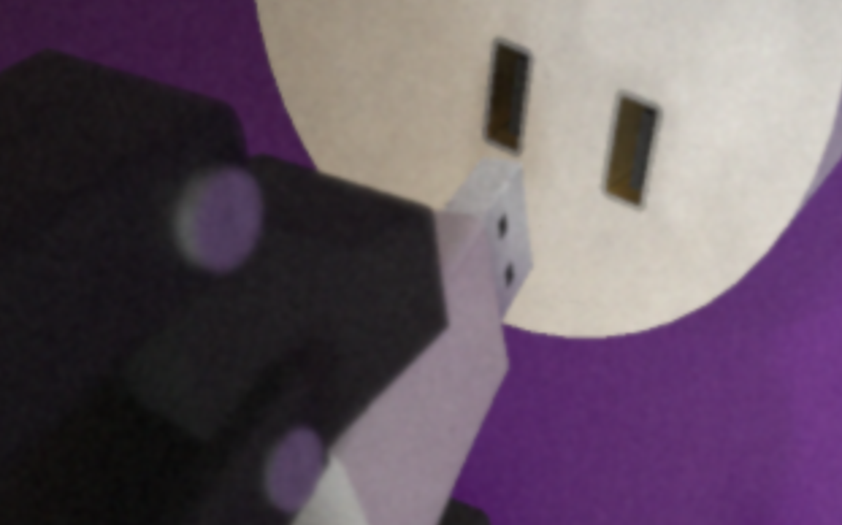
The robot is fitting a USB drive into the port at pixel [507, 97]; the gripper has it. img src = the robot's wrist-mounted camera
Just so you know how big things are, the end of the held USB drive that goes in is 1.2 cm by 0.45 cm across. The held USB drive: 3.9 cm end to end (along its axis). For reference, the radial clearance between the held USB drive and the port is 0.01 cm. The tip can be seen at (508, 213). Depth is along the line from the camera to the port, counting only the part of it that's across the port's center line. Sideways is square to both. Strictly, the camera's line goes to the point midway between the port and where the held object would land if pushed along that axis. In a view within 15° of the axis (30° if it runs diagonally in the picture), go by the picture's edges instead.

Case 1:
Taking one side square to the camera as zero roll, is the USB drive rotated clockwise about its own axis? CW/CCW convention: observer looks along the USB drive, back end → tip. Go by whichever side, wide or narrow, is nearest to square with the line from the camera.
no
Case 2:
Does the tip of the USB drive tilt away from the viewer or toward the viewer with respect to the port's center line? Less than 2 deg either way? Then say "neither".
away
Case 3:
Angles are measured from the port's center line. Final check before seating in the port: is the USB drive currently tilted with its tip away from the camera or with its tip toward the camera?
It is tilted with its tip 6° away from the camera.
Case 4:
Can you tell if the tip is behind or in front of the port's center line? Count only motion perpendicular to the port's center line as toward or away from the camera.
in front
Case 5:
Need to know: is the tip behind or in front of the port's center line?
in front
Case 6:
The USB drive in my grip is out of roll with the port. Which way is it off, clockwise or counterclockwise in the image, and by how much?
Counterclockwise, by 9°.
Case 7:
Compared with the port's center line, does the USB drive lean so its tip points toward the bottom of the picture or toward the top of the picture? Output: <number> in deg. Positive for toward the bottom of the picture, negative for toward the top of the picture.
-10
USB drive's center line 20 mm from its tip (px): (421, 351)
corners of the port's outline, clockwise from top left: (497, 41), (529, 55), (517, 152), (486, 137)
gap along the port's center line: 18.3 mm
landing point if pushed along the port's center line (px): (601, 137)
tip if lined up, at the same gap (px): (406, 166)
